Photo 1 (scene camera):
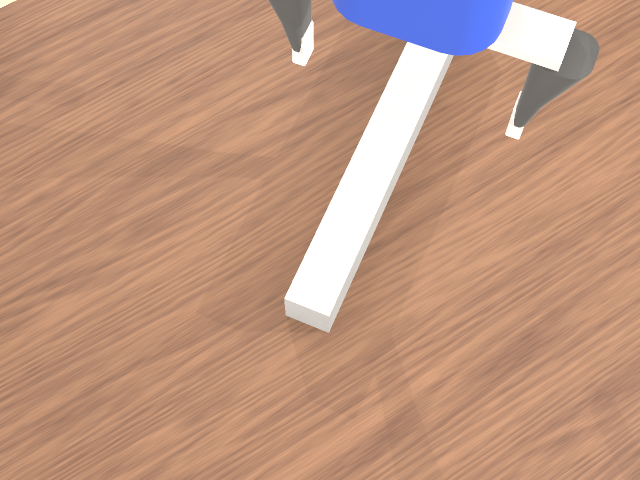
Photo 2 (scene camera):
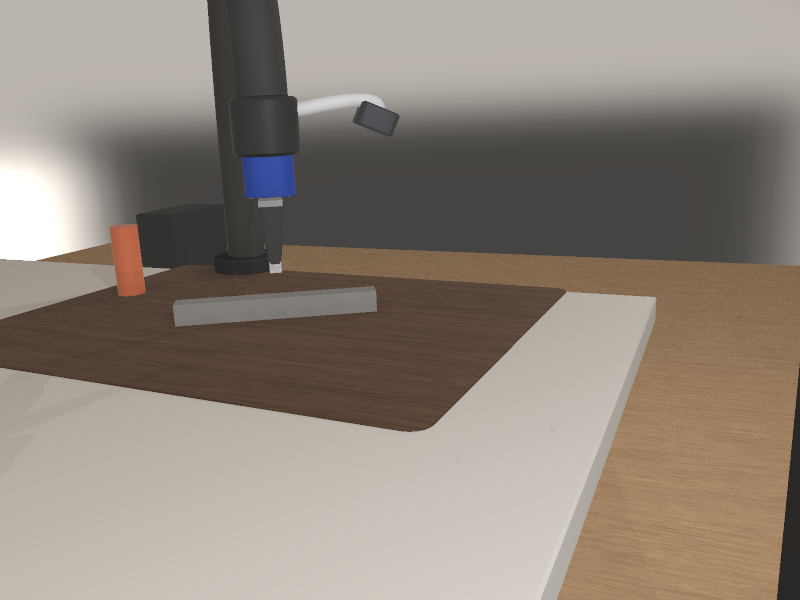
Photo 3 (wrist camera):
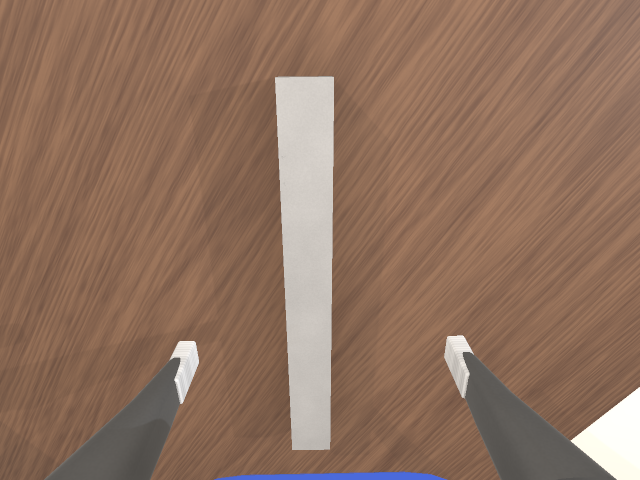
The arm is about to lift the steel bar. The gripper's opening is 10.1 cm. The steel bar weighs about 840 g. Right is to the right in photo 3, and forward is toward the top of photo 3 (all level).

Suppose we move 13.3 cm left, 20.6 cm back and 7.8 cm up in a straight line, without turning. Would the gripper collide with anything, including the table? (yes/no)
no
